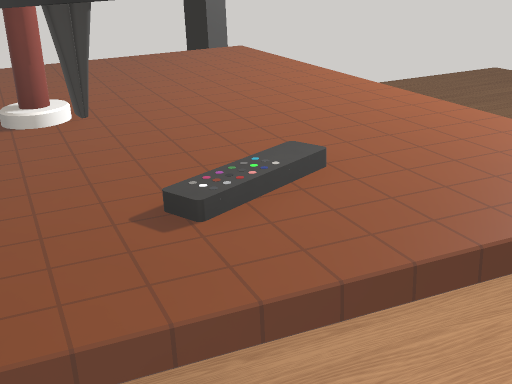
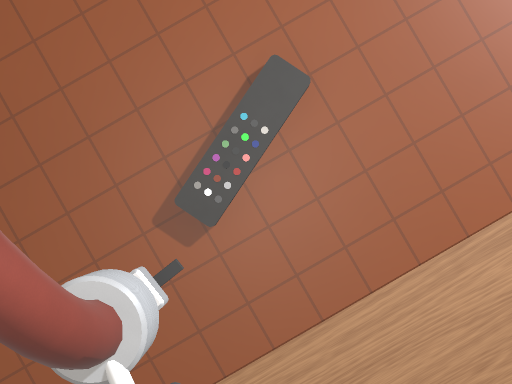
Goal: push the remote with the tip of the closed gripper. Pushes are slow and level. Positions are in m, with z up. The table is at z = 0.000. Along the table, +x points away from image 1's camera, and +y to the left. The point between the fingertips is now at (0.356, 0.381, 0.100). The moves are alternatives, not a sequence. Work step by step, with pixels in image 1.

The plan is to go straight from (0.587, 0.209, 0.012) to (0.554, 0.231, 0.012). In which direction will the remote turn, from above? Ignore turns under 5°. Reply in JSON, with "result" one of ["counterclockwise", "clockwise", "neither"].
Center of mass: (251, 176)
Path: (315, 140) to (296, 150)
The line of the push goes through the center of mass.
That leaves almost no lever to turn it.
Answer: {"result": "neither"}

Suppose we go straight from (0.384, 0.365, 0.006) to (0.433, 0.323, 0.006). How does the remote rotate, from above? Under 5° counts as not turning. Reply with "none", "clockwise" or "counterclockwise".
Center of mass: (251, 176)
Path: (130, 230) to (192, 204)
The line of the push goes through the center of mass.
That leaves almost no lever to turn it.
Answer: none
